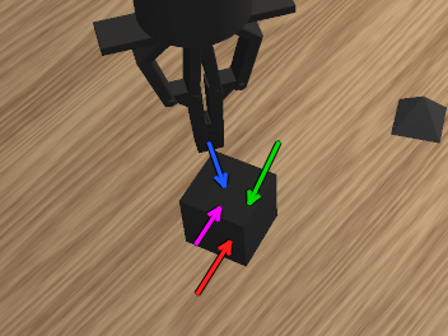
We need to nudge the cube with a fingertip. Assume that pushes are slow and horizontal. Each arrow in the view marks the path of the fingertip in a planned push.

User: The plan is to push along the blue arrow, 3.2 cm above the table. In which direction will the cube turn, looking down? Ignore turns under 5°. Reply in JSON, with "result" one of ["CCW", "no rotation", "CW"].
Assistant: {"result": "no rotation"}
